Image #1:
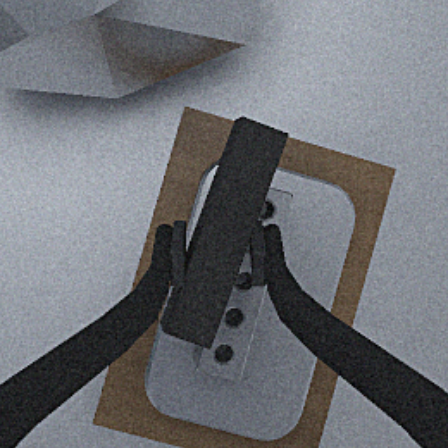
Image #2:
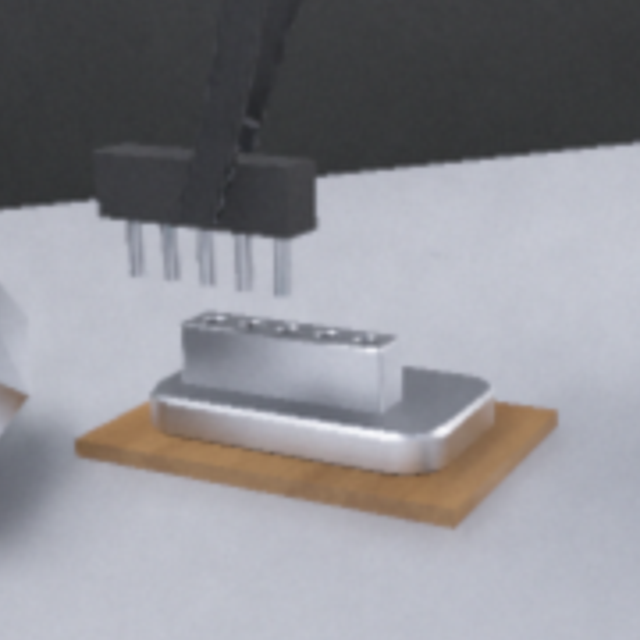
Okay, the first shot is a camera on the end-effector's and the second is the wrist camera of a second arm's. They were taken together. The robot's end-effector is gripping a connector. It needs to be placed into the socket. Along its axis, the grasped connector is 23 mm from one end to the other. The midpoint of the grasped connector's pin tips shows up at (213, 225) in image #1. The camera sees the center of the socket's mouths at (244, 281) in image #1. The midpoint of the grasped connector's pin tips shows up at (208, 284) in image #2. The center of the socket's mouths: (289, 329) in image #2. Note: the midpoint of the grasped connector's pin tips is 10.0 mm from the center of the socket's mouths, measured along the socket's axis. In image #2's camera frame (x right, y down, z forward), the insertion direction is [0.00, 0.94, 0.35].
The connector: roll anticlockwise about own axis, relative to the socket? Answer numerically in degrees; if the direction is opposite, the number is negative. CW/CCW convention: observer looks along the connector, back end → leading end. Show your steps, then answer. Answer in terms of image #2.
Across its leading end, its midline runs from (131, 273) to (290, 296)
Matched to the socket, that would run from (127, 275) to (294, 294)
So it's rolled about 4° clockwise
Answer: -4
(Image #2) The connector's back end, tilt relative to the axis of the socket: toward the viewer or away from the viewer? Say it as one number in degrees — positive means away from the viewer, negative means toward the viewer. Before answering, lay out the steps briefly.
If it were straight, the connector would be seen about 76° from end-on
It's seen about 76° from end-on
Its back end leans 76 - 76 = 0°
Answer: 0
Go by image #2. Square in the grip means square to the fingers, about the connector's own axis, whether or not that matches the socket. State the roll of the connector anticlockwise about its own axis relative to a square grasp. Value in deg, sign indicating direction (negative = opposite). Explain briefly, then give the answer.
Across its leading end, its midline runs from (131, 273) to (290, 296)
Square in the fingers, that would run from (114, 281) to (304, 287)
So it's rolled about 20° clockwise
Answer: -20
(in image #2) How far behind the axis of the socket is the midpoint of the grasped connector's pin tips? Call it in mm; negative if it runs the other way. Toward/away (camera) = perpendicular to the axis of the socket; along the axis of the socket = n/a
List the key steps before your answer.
Leading end at (208, 284), socket at (289, 329)
Gap along the axis ≈ 10.0 mm
Pushed straight in, it lands at (211, 338)
Its miss has a component of 6.4 px toward the viewer
Scale that way ≈ 1.55 px/mm
Offset = 6.4 / 1.55 = 4.1 mm
Answer: -4.1
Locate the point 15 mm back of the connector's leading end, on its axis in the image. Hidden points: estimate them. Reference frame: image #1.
(221, 229)
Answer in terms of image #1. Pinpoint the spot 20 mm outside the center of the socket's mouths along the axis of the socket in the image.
(258, 294)
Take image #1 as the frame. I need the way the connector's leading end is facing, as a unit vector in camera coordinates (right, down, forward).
[-0.11, 0.03, 0.99]
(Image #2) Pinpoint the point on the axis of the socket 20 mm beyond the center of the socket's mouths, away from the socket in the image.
(286, 222)
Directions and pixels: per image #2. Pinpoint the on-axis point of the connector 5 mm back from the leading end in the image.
(207, 257)
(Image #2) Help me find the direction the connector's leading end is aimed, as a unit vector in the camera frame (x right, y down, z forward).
[0.01, 0.94, 0.34]
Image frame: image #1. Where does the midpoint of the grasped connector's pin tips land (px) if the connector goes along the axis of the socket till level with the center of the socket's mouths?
(209, 222)
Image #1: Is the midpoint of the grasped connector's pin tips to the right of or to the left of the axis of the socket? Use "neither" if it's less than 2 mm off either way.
left
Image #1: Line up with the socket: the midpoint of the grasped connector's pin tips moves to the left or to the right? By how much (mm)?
7.7 mm right
